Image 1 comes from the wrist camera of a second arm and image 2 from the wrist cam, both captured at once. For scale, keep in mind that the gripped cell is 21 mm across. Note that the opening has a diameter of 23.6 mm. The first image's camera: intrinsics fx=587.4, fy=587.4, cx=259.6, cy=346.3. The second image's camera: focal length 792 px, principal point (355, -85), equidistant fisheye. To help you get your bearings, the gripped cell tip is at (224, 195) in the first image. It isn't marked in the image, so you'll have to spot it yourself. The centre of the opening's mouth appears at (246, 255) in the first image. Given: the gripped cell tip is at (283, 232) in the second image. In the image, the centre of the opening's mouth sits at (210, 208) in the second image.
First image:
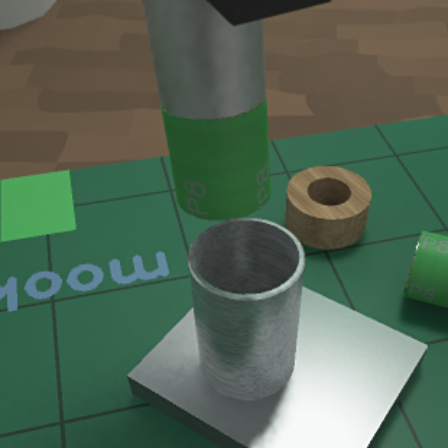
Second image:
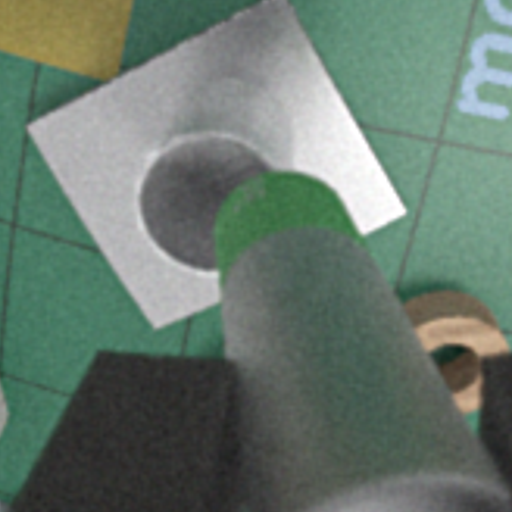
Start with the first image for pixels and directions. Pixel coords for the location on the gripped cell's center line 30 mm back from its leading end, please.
(208, 53)

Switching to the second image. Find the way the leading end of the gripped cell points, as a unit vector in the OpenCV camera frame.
[-0.20, -0.02, 0.98]

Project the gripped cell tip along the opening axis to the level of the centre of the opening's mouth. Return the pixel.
(284, 213)

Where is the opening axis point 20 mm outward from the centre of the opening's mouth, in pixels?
(194, 260)

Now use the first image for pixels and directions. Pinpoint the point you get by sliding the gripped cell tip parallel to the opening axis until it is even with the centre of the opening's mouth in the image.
(225, 222)

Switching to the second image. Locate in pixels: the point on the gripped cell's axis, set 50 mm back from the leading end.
(347, 430)

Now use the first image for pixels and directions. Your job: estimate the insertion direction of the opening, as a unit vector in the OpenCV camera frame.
[-0.01, 0.61, 0.79]

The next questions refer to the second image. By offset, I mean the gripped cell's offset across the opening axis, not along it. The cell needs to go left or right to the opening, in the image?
Left

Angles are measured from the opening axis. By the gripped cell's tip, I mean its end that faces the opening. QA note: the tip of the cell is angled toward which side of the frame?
Left

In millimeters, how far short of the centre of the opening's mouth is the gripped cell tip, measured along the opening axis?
7.8 mm

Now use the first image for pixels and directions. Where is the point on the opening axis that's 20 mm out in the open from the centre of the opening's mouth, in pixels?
(246, 180)
